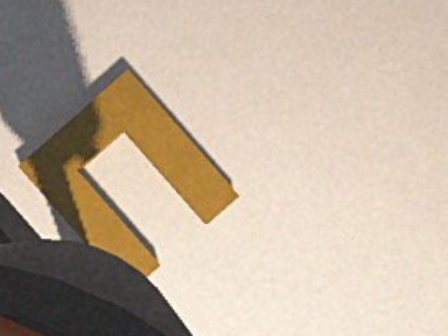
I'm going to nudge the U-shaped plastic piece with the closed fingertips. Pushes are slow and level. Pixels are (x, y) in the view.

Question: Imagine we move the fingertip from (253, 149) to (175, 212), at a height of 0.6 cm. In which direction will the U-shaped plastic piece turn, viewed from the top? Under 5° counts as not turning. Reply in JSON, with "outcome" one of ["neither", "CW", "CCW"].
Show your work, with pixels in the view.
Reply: In the view, it goes mostly left.
The center of mass is at (122, 174).
The push's line passes below the center of mass.
Pushing left, below the center of mass, turns it clockwise.
Answer: {"outcome": "CW"}
